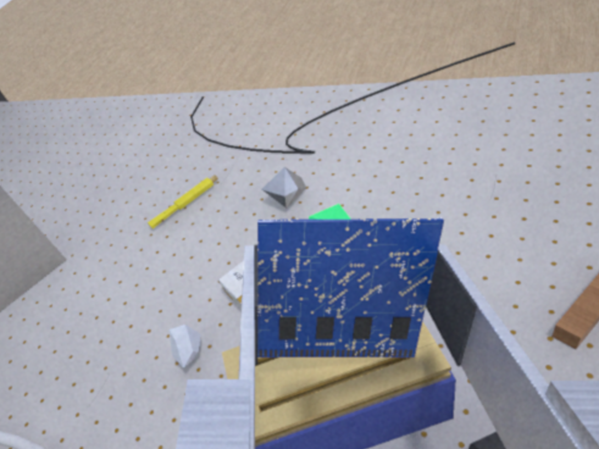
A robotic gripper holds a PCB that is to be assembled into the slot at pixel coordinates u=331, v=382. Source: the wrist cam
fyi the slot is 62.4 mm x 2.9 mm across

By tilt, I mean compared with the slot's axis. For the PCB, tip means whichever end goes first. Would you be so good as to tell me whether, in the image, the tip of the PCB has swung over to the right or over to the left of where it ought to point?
It has swung 18.2° over to the left.
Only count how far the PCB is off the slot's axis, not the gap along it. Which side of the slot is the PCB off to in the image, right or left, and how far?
Right, 5 mm
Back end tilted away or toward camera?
away
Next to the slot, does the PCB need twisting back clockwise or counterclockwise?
counterclockwise
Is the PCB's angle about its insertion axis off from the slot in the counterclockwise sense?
No.
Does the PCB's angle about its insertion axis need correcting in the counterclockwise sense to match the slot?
Yes.
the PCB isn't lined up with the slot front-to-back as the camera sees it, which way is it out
back, away from the camera
